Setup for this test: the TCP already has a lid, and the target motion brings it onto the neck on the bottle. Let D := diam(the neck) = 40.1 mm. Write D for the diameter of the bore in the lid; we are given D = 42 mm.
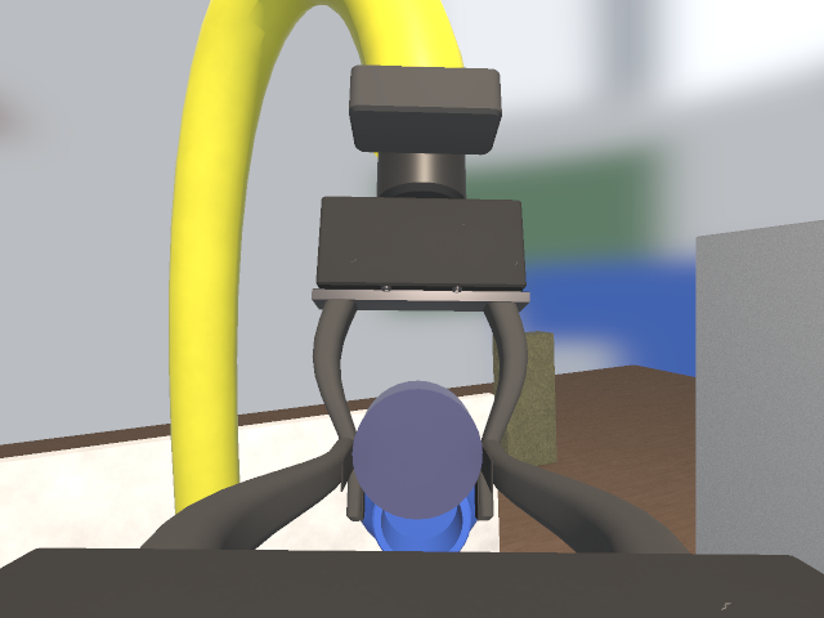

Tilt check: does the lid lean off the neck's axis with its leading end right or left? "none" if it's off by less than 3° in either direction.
none

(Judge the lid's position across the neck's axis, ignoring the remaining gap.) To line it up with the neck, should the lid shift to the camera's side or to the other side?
the other side

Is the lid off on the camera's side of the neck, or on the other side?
the camera's side

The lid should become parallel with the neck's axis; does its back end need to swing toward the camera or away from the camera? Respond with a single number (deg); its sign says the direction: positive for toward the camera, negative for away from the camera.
0
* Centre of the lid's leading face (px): (417, 437)
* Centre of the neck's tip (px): (422, 520)
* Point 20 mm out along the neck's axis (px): (423, 547)
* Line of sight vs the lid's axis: 15°
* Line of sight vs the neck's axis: 25°
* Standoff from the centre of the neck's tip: 3.4 mm
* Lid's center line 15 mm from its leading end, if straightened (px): (418, 449)
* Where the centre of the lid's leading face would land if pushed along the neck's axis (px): (417, 435)
